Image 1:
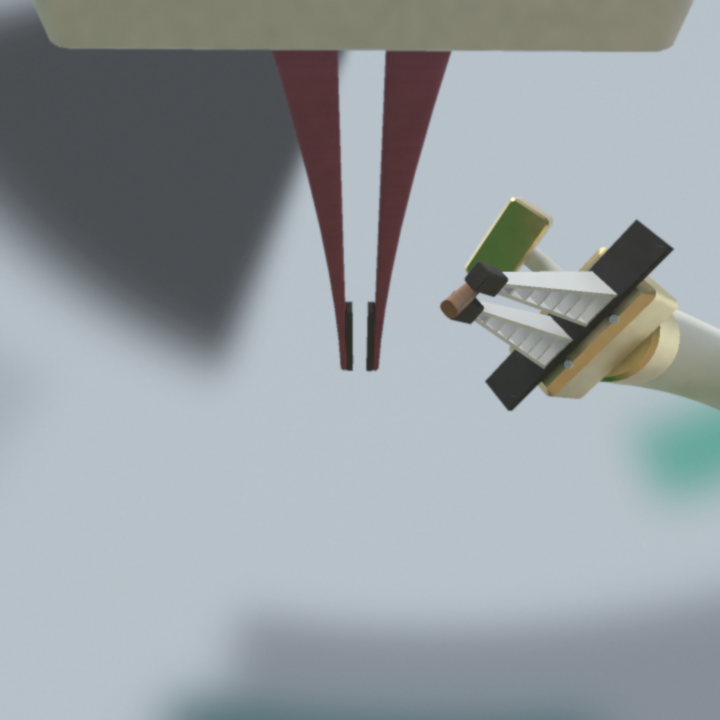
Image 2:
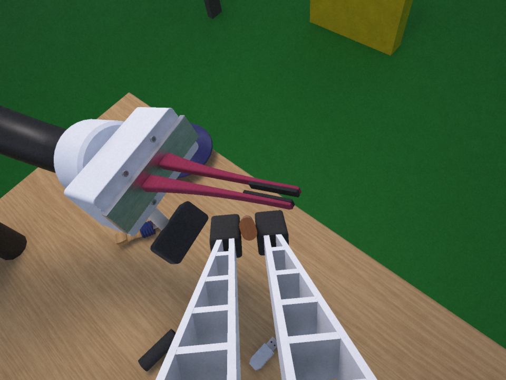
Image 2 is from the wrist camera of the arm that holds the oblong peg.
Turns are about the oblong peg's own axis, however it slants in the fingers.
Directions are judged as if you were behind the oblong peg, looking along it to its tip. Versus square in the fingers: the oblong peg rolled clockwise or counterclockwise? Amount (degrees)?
Counterclockwise, 12°

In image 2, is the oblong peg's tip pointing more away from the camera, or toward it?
Away
